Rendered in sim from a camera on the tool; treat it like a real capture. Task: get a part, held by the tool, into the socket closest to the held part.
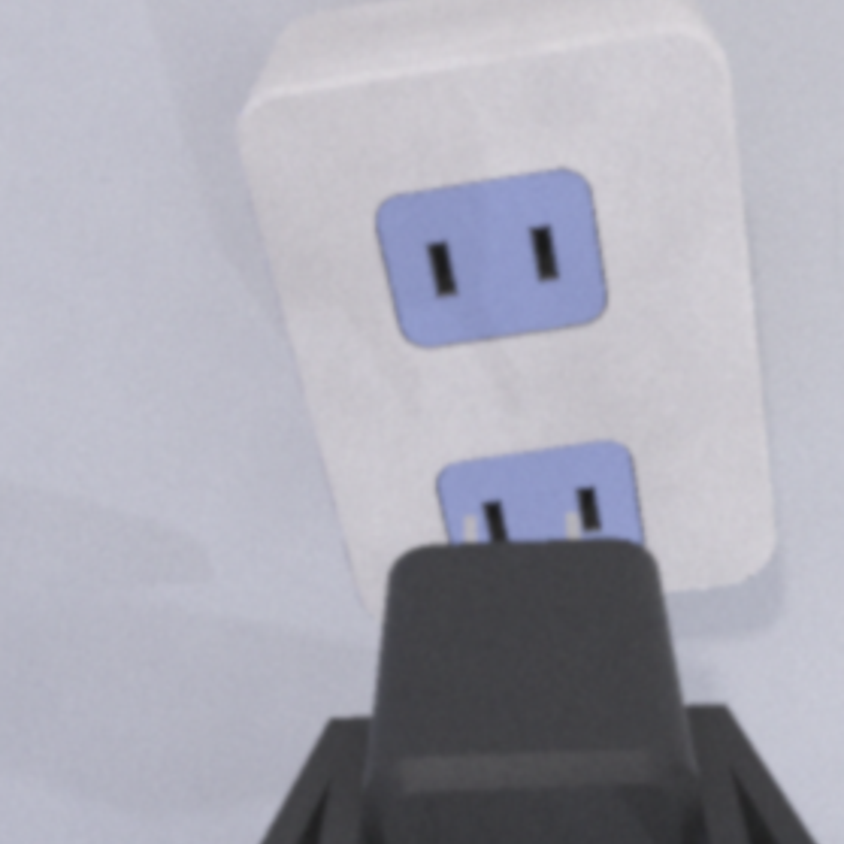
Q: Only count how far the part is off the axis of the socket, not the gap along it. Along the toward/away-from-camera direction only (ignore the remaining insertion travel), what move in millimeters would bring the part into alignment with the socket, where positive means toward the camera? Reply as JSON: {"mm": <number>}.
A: {"mm": -5}

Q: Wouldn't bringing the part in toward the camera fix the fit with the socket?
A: No

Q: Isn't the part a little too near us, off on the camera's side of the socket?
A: Yes

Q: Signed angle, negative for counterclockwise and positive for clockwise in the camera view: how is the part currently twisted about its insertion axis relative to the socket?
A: 8°

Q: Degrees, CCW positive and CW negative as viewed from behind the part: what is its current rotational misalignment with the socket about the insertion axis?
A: -8°

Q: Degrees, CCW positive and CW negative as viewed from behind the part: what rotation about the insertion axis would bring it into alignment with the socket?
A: 8°

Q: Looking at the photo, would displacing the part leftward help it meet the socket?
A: No

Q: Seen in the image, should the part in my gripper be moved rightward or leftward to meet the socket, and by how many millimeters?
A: Rightward, 3 mm

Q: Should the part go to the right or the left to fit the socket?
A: It should go to the right.
